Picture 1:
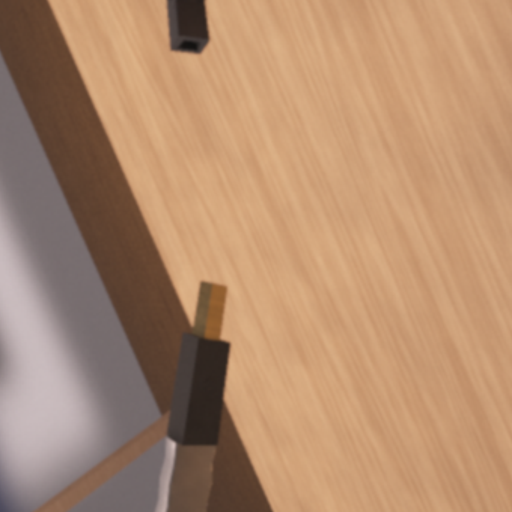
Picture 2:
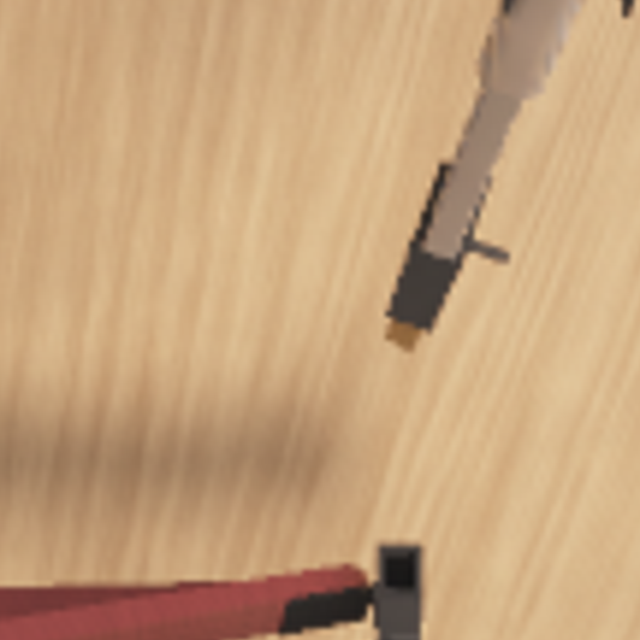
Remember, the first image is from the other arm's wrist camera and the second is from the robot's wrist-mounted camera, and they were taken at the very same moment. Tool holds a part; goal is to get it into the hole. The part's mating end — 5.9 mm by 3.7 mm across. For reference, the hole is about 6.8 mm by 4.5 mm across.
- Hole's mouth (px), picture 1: (189, 45)
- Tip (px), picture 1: (215, 283)
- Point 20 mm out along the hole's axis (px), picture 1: (196, 107)
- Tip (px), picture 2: (404, 327)
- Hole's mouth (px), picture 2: (399, 571)
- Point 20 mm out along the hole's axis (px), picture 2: (400, 510)
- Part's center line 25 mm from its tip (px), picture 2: (440, 239)
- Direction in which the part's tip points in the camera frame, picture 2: [-0.12, 0.25, 0.96]
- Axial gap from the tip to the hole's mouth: 66.0 mm
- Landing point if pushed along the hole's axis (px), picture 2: (398, 570)
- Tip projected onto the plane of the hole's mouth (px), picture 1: (190, 45)
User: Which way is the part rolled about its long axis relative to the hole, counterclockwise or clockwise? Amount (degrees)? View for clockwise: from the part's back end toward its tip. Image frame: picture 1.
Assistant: Hard to tell from this view: probably between 36 deg clockwise and 8 deg clockwise. I'd look again from closer, or from another side.
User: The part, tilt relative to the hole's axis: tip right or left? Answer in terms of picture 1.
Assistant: Right
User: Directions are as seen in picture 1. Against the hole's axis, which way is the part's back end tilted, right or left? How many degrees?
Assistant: 14 deg left
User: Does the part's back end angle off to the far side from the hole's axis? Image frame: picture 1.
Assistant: Yes
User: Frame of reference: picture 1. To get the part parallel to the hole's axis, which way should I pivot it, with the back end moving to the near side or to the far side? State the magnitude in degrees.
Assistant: 2 deg to the near side
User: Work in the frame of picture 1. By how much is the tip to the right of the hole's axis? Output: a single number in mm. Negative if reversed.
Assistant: 0.3
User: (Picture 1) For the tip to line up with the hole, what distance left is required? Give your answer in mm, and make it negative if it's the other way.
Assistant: 0.3
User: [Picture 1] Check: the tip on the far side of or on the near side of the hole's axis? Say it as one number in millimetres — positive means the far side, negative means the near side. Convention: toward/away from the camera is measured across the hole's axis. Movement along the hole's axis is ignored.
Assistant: 0.1
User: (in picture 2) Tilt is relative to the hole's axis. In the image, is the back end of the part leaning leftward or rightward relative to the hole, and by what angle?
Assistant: Rightward, 8°
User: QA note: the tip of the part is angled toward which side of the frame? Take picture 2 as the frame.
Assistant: Left
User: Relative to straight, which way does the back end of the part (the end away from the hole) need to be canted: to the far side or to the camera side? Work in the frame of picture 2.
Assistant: Far side
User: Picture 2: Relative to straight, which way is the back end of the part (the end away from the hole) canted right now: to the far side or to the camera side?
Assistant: Camera side
